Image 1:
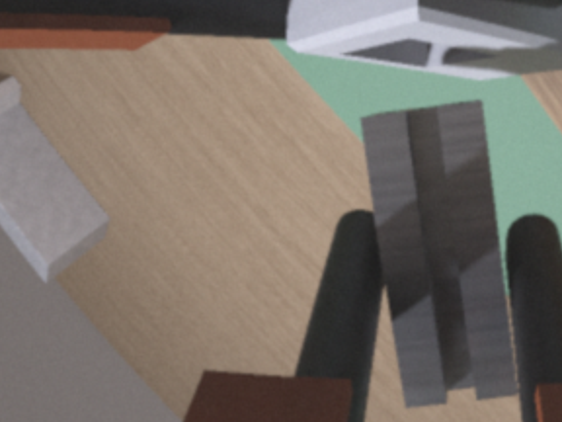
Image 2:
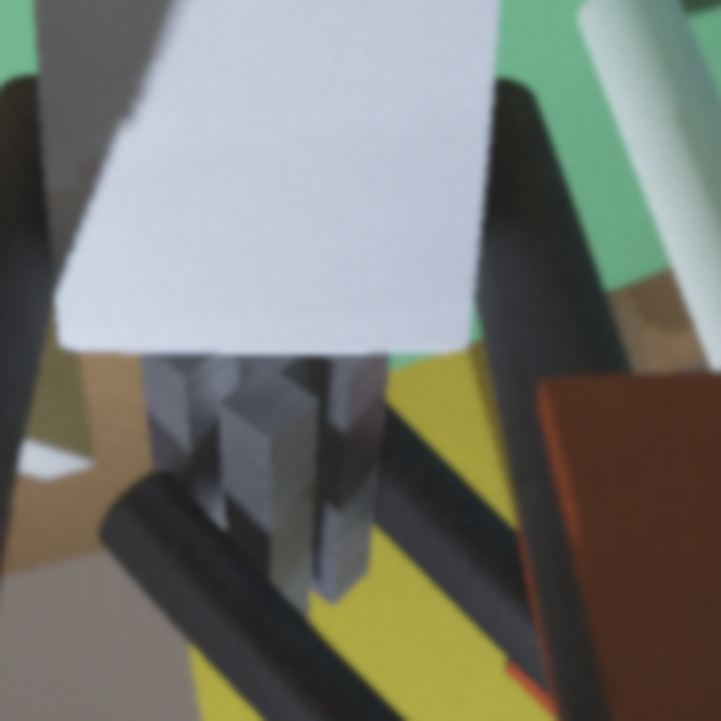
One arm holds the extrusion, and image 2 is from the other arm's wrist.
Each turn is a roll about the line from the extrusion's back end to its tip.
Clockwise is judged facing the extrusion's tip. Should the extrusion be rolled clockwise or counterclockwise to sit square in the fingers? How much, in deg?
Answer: Counterclockwise, 1 deg
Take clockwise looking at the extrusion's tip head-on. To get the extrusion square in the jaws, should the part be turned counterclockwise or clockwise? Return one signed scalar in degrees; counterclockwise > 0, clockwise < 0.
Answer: 1
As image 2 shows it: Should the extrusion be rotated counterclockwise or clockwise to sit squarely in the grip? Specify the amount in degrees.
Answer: Counterclockwise, 1 deg
